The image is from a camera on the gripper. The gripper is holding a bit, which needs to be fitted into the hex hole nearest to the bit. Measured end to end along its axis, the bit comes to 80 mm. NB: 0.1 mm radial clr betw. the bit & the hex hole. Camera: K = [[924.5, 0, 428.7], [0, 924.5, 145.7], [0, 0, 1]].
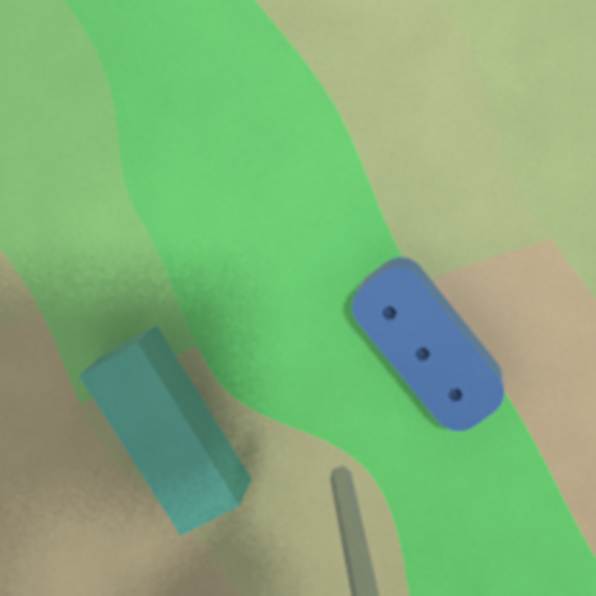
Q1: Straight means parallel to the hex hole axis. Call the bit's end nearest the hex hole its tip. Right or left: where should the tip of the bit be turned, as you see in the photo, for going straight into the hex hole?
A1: right
